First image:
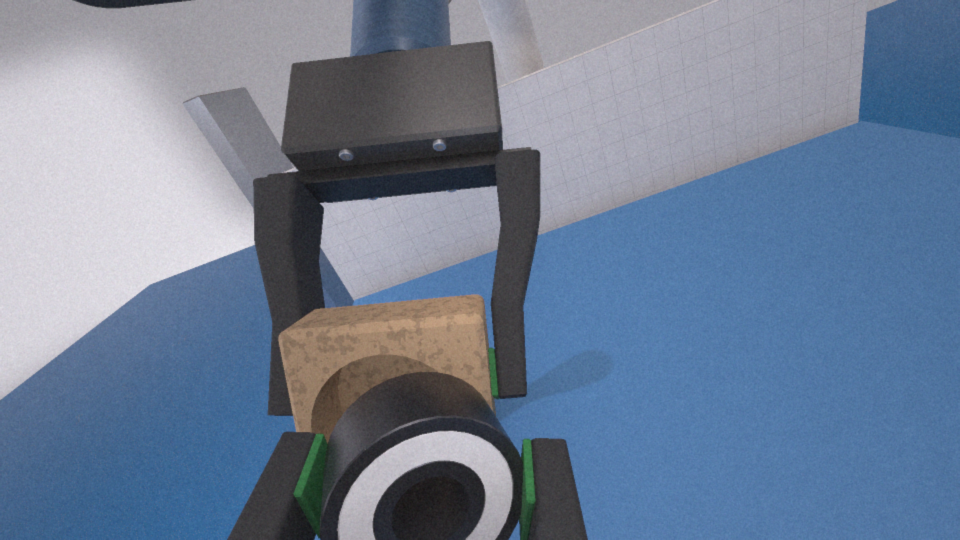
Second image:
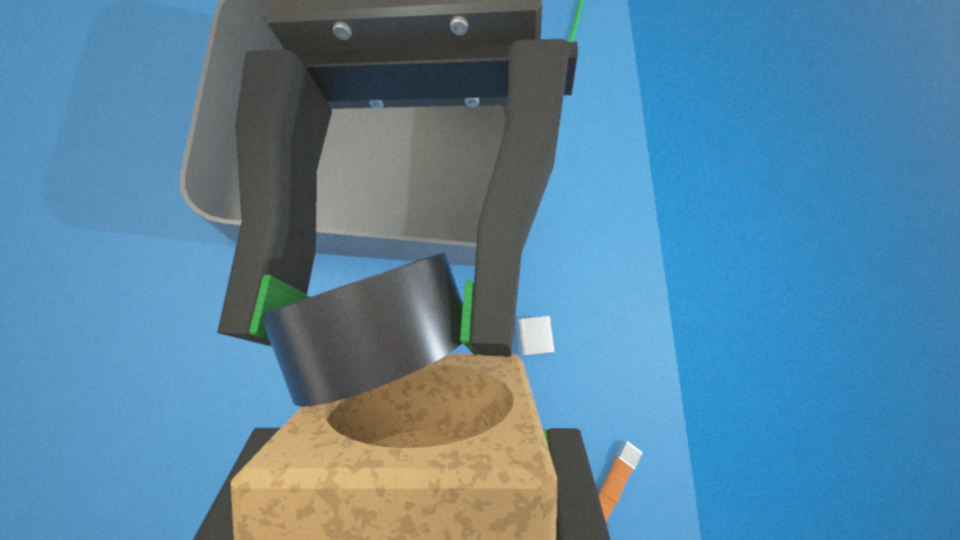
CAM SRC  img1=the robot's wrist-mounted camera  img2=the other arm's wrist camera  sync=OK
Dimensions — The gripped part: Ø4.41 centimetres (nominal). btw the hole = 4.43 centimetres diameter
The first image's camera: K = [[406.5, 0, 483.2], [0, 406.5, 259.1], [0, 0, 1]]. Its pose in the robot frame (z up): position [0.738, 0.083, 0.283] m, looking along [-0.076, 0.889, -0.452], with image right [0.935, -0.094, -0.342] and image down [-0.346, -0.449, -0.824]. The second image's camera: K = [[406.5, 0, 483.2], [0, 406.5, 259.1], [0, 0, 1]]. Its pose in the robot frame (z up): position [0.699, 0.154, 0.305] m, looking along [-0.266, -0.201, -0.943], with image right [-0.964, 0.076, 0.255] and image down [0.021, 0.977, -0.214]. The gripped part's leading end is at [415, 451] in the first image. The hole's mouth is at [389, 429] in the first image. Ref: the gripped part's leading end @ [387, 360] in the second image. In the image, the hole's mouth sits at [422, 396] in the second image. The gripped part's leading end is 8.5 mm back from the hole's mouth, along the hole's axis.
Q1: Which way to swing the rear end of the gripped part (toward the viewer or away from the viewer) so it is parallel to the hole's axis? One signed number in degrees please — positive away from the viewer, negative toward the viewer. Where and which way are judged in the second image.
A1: -7
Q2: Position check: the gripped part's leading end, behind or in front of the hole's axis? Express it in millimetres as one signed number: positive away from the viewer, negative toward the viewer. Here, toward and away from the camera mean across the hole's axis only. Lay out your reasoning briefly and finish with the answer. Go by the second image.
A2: The second image: leading end at [387, 360], hole at [422, 396]
The first image: leading end at [415, 451], hole at [389, 429]
Let g be the gap along the axis, d the offset away from the second image's camera, and s the offset to the right in the second image
s ≈ -8.2 mm
In the second image it looks 8.9 mm out along the axis: 0.91 g + 0.41 d + 0.02 s = 8.9
In the first image it looks 8.3 mm across the axis (right is positive): 0.63 d - 0.77 s = 8.3
Solving: g = 8.5 mm, d = 3.2 mm
Answer: 3.2
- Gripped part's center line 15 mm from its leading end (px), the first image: [426, 493]
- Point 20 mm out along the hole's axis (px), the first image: [368, 480]
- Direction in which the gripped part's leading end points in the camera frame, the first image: [-0.32, -0.19, 0.93]
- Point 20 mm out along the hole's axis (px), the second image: [421, 316]
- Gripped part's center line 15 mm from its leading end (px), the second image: [366, 302]
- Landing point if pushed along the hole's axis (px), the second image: [387, 393]
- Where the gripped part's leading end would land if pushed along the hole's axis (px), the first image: [421, 432]
